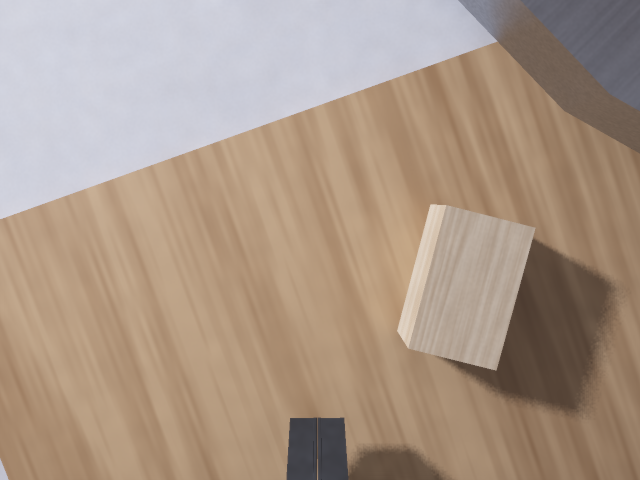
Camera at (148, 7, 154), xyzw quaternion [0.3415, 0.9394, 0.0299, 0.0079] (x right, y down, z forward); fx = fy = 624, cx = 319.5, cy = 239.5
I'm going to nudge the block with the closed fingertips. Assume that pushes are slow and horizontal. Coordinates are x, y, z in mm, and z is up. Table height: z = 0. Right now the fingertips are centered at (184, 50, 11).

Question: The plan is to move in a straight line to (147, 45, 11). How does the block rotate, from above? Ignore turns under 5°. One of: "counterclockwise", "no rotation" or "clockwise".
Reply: no rotation

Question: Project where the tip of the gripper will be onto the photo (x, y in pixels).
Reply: (428, 323)
